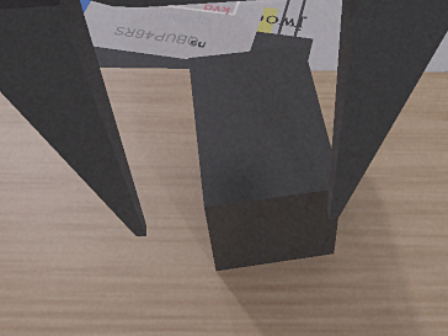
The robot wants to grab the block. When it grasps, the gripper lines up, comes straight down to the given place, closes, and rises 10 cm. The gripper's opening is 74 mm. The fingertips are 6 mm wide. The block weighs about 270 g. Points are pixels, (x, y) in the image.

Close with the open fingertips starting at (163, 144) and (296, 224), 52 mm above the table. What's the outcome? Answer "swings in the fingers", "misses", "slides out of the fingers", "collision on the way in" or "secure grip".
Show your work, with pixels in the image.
Way in: clear.
The fingers overlap it by 4 mm from their tips.
They meet a corner or a slope.
That's too steep for friction to hold.
Answer: slides out of the fingers
